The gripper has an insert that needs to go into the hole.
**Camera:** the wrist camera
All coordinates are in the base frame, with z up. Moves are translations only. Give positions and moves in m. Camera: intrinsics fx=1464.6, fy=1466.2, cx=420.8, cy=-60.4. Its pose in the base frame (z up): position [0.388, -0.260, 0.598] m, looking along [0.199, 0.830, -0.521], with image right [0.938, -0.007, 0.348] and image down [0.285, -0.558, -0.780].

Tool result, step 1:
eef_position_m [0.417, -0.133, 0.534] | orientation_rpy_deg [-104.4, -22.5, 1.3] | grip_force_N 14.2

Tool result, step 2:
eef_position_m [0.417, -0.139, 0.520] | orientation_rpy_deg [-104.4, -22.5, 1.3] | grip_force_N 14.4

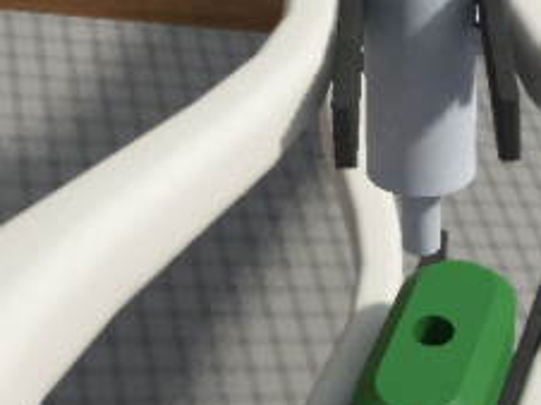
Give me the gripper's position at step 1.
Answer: [0.417, -0.133, 0.534]
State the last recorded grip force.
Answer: 14.4 N
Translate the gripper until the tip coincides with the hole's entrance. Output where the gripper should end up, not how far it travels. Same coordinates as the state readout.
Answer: [0.423, -0.138, 0.508]
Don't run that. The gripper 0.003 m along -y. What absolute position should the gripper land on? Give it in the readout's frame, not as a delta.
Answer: [0.417, -0.142, 0.520]
